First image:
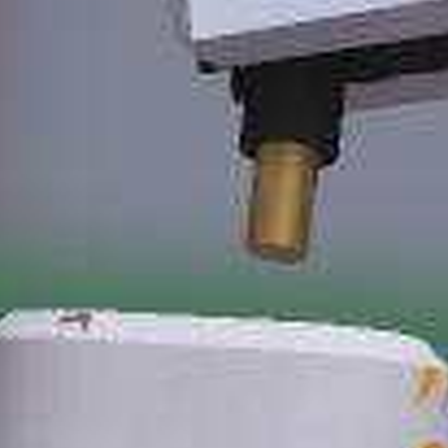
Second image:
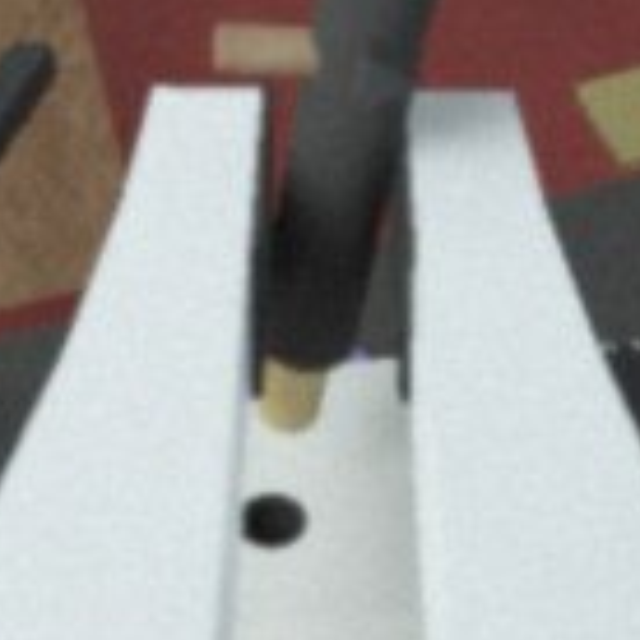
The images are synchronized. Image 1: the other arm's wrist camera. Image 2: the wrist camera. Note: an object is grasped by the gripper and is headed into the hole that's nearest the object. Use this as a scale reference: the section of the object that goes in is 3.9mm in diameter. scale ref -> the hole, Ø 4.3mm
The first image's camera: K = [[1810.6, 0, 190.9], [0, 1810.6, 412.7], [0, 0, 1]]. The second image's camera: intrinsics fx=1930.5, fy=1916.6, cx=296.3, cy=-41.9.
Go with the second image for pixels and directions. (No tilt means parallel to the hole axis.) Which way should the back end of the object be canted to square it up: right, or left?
It should be canted left.

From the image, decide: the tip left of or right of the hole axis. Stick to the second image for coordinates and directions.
right

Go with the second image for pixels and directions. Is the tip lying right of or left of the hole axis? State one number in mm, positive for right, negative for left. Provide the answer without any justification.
+1.0

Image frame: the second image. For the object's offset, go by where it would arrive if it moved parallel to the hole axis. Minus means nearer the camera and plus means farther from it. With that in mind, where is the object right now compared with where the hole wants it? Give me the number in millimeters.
+2.6 mm
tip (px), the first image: (276, 253)
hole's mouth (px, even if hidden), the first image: (306, 366)
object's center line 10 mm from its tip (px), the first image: (294, 98)
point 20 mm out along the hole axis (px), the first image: (329, 35)
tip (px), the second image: (287, 411)
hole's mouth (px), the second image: (271, 520)
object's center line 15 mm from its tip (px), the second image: (326, 228)
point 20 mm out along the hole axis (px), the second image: (269, 278)
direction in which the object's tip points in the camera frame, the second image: [-0.15, 0.83, 0.54]
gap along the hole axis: 6.9 mm
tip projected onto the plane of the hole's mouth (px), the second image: (287, 488)
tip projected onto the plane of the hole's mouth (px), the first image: (267, 365)
